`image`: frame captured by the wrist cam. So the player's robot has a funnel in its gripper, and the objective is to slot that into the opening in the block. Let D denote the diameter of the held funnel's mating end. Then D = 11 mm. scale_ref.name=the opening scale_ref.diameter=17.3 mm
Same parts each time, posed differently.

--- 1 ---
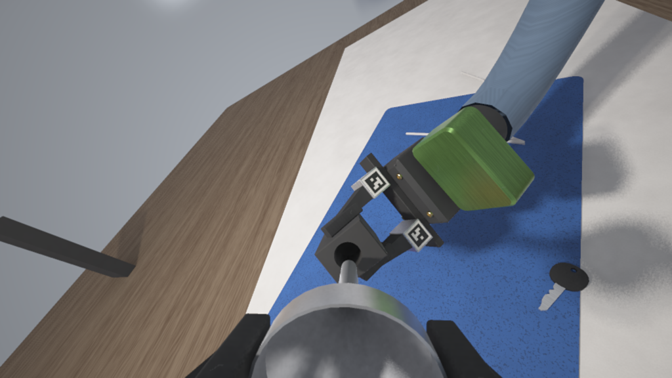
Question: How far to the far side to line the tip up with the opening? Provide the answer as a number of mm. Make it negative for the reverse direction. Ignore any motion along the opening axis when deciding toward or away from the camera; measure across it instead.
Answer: -5
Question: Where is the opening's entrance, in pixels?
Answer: [347, 255]

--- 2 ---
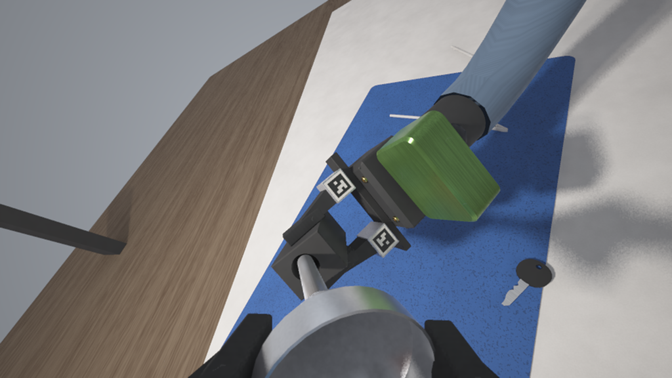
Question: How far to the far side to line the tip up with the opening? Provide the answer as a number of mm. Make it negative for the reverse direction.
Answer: 4
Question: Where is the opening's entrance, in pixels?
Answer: [305, 267]

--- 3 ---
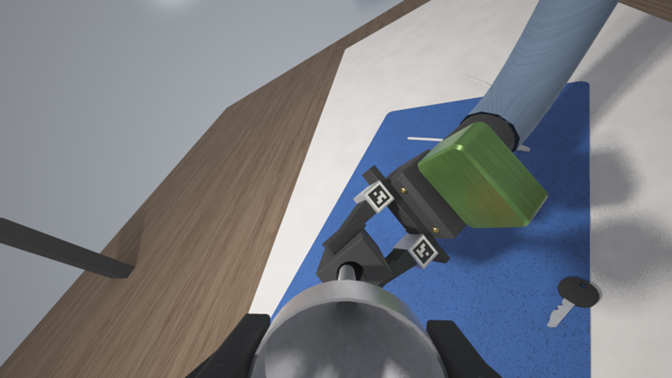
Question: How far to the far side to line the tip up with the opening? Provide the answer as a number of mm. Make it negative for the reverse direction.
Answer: 2
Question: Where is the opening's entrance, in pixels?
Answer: [350, 275]
